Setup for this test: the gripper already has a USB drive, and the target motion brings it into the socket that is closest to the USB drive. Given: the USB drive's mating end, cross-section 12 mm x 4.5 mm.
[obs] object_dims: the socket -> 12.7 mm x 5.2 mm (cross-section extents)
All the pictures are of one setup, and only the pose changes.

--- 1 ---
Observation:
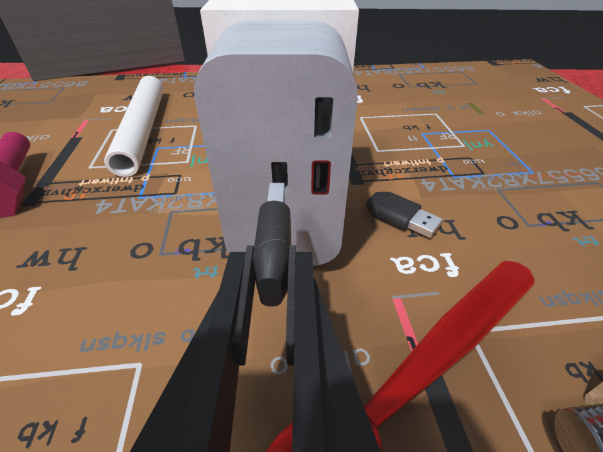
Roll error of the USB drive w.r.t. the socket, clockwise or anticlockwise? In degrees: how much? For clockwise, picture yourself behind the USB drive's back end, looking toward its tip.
0°
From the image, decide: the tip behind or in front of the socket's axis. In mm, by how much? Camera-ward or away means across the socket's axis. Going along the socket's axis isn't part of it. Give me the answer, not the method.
0 mm
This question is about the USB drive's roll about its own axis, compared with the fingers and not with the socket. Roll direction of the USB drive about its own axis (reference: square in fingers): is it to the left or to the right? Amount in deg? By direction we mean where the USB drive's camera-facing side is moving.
0°
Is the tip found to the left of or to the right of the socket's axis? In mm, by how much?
0 mm

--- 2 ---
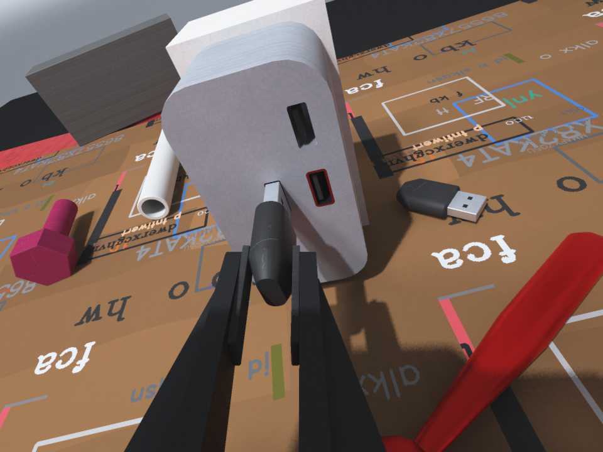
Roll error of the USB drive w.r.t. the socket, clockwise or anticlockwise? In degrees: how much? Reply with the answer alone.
0°
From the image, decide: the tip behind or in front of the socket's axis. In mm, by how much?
0 mm
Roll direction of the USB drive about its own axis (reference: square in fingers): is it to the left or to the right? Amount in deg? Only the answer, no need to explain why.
Left, 15°
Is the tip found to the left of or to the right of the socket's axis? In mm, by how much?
0 mm

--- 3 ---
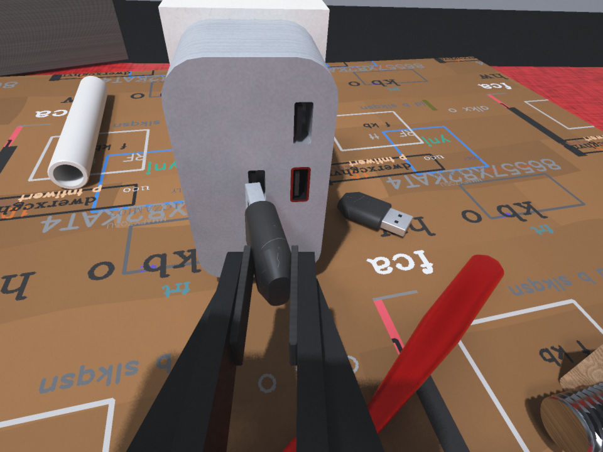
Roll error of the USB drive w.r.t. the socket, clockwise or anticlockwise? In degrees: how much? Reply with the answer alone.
Clockwise, 2°
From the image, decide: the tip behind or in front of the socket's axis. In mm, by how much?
Behind, 1 mm
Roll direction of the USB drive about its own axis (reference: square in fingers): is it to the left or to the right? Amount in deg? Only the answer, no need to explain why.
Right, 4°
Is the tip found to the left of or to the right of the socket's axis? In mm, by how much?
Left, 2 mm

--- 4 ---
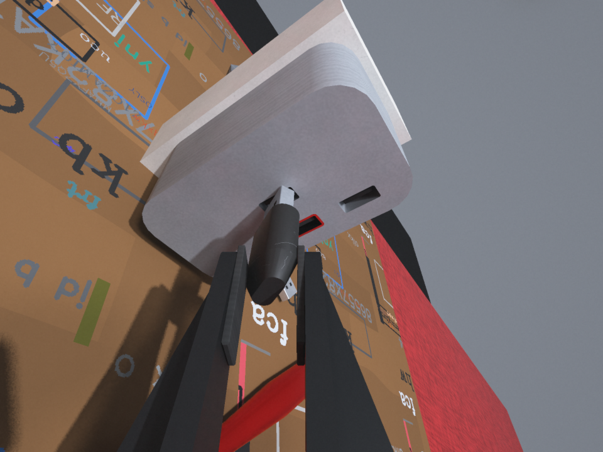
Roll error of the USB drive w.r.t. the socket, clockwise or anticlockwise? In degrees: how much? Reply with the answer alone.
Anticlockwise, 26°
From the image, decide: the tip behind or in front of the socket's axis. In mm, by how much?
0 mm
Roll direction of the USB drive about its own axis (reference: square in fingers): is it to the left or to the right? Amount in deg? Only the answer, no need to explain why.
Right, 30°
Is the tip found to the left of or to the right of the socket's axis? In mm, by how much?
0 mm
